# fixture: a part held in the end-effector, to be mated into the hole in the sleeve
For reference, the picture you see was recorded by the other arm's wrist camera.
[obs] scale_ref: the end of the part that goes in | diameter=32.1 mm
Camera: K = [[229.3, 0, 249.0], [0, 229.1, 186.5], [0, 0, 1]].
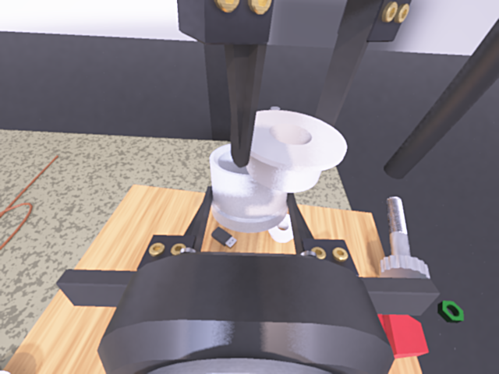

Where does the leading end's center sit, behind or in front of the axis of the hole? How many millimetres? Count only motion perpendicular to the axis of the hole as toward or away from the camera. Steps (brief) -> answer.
Leading end at [282, 167], hole at [250, 156]
Gap along the axis ≈ 3.9 mm
Pushed straight in, it lands at [281, 175]
Its miss has a component of 16.5 px toward the viewer
Scale that way ≈ 0.94 px/mm
Offset = 16.5 / 0.94 = 17.6 mm
So: In front, 17.6 mm

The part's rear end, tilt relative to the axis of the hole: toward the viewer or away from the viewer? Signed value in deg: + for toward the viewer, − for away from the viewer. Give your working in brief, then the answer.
If it were straight, the part would be seen about 63° from end-on
It's seen about 55° from end-on
Its rear end leans 63 - 55 = 8° toward the viewer, so its leading end points away from the viewer
So: +8
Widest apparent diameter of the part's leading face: 74 px
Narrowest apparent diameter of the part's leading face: 42 px
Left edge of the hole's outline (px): [218, 155]
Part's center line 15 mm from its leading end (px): [289, 137]
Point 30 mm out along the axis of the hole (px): [251, 95]
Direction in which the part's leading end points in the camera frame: [-0.11, 0.75, 0.66]
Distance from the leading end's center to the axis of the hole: 23.3 mm
